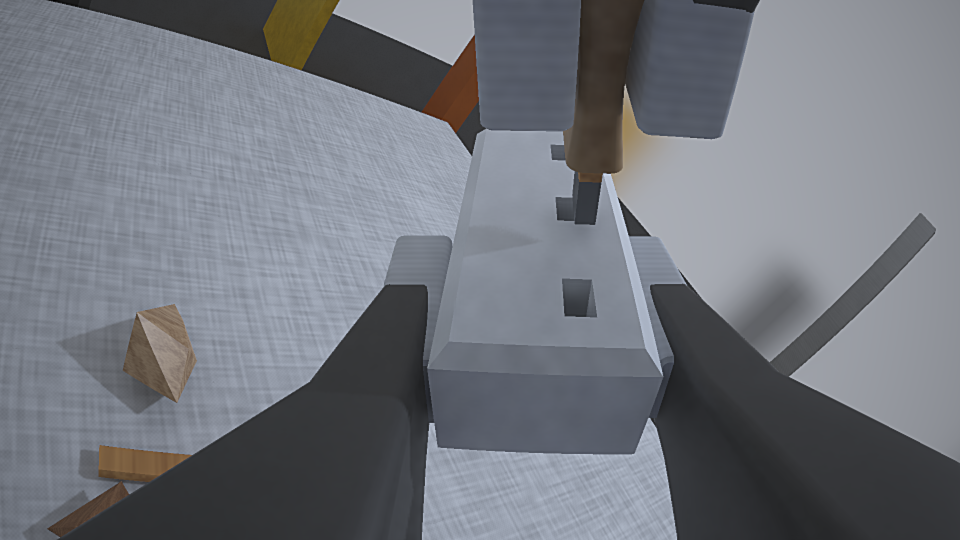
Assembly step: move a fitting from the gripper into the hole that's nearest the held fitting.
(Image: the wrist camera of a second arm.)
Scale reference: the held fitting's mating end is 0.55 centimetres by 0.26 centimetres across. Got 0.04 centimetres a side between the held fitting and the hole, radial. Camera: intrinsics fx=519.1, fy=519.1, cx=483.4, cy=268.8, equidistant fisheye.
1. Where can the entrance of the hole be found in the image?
[568, 208]
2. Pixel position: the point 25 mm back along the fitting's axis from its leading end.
[602, 27]
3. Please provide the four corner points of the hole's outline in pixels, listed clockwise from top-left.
[555, 196], [579, 198], [583, 221], [557, 220]
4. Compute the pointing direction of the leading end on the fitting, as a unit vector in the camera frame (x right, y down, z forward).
[0.04, 0.66, 0.75]
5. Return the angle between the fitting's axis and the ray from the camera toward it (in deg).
49°
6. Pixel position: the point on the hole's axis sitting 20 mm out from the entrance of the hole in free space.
[580, 64]
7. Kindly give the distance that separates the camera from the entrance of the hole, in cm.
7.1 cm
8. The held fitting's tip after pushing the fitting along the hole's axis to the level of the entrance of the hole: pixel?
[582, 221]
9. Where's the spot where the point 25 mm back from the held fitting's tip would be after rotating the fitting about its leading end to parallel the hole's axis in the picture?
[601, 15]
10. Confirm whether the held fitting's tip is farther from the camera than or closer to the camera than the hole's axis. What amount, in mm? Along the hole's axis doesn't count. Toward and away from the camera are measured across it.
closer, 3 mm
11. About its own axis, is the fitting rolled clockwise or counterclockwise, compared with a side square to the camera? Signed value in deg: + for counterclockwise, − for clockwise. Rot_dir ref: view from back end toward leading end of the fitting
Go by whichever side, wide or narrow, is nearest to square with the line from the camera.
+9
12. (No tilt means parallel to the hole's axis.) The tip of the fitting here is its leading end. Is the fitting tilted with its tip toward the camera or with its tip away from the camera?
It's tilted 11° with its tip away from the camera.
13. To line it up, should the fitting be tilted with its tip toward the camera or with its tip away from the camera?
Tilt it 11° with its tip toward the camera.
